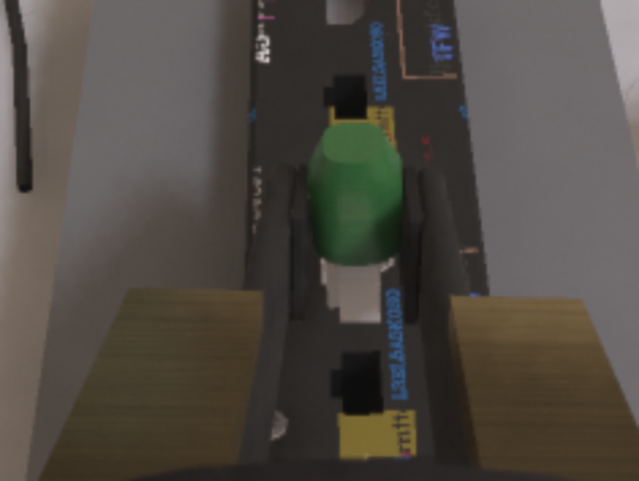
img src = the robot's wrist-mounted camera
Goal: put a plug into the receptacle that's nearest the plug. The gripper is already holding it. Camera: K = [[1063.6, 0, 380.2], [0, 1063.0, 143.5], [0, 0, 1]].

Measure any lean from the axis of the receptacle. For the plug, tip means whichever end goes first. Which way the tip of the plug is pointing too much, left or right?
It points too much to the right.
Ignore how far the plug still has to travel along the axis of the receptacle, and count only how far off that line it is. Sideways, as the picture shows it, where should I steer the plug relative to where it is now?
Further right
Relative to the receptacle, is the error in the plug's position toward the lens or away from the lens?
Away from the lens
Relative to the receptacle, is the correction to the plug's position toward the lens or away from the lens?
Toward the lens
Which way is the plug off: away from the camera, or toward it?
away
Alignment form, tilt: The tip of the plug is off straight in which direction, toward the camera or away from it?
The tip is off straight by 14° toward the camera.
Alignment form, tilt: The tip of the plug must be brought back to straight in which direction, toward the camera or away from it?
The tip must be brought back 14° away from the camera.
